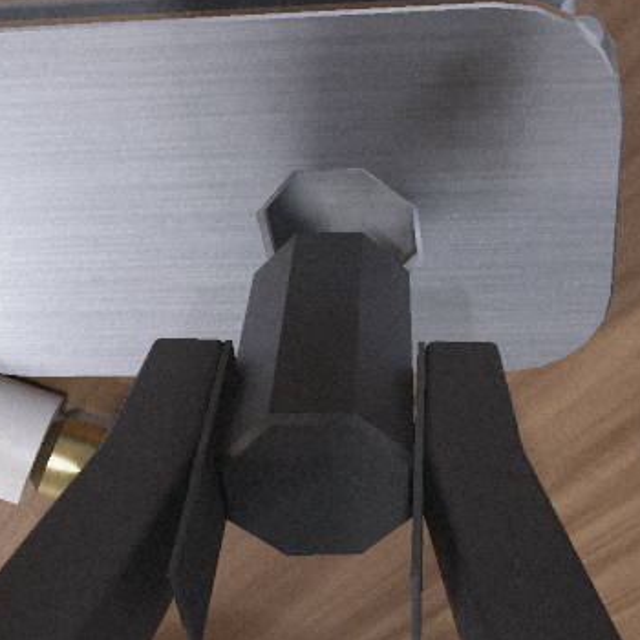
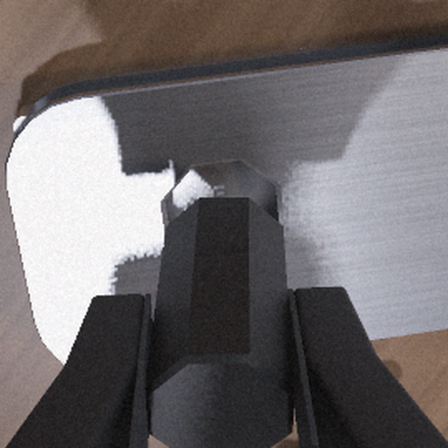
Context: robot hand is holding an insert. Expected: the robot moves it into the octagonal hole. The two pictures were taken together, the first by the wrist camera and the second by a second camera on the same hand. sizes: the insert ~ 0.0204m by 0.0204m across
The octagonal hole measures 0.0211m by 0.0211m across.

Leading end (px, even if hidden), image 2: [225, 243]
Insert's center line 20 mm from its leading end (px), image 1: [326, 388]
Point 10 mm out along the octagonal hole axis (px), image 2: [227, 242]

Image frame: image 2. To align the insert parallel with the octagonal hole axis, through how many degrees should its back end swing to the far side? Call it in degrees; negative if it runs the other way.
-7

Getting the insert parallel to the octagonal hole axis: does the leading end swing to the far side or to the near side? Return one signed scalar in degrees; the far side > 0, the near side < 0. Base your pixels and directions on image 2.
7

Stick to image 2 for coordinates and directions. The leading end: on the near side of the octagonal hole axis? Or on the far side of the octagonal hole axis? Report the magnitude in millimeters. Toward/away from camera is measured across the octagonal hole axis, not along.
1.0 mm to the near side

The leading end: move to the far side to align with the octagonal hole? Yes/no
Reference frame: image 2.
Yes

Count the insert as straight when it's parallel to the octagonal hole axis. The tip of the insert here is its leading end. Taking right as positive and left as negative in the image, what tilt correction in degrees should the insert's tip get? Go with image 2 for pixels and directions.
-7°
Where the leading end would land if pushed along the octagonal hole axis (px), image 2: [220, 211]
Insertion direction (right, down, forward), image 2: [-0.10, -0.30, 0.95]
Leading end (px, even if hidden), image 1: [333, 296]
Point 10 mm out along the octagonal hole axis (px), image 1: [331, 283]
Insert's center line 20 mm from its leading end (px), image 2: [222, 323]
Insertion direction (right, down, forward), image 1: [0.07, -0.71, 0.70]
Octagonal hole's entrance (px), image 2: [223, 216]
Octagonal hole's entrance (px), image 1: [341, 238]
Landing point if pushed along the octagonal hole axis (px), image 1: [345, 243]
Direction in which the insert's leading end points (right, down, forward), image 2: [0.00, -0.42, 0.91]

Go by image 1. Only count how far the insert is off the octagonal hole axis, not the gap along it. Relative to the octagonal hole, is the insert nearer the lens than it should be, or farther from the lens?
Farther
